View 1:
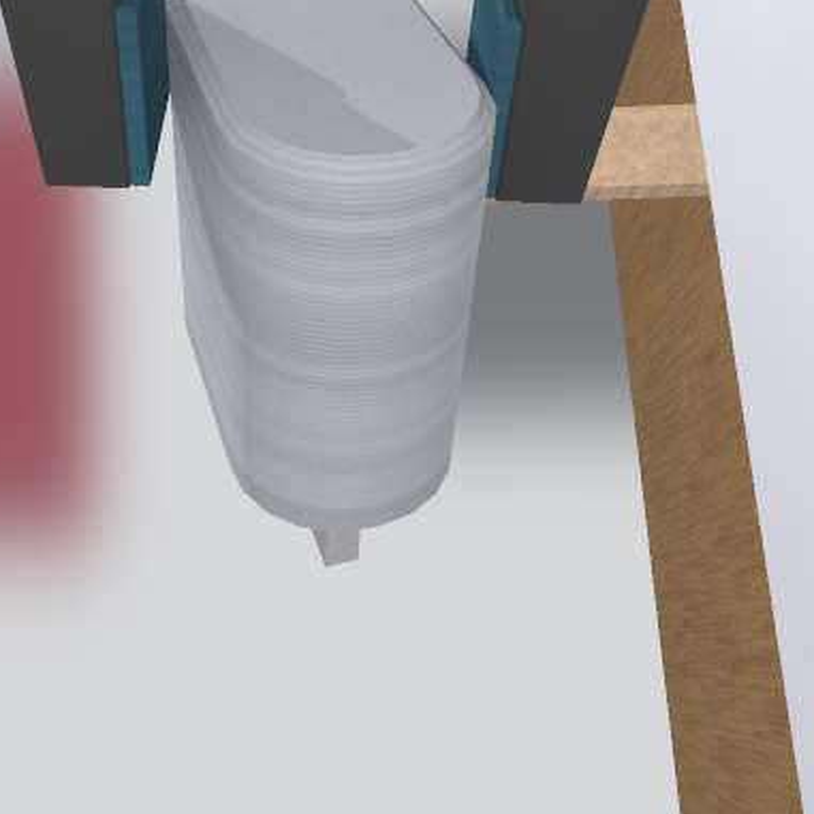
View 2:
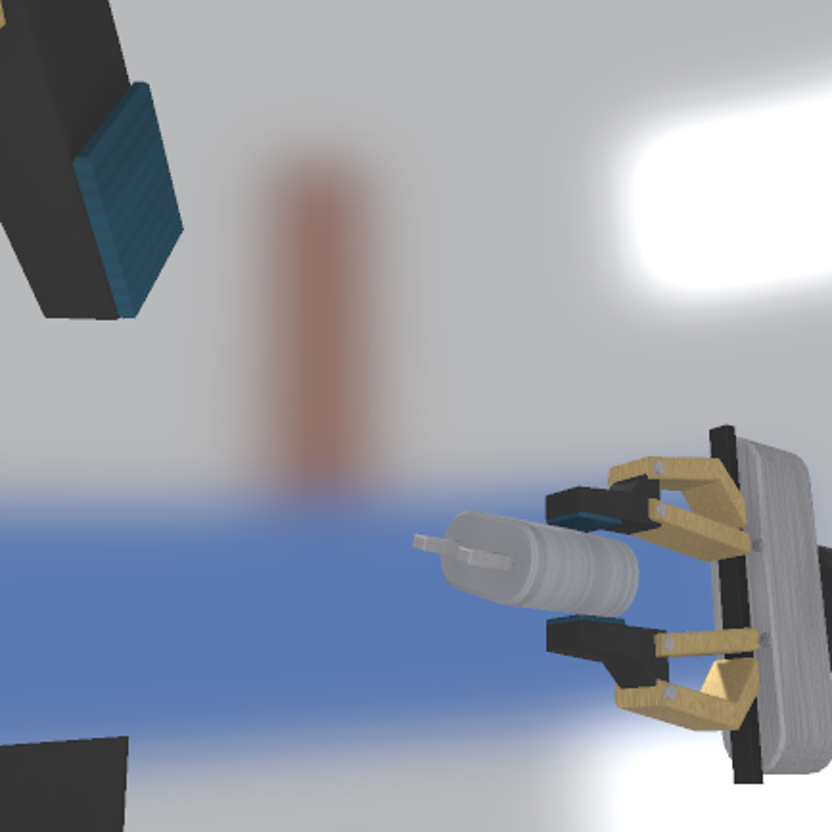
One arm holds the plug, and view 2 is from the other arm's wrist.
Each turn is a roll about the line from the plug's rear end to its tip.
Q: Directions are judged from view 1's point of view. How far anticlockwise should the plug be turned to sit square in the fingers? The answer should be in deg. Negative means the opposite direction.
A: -18
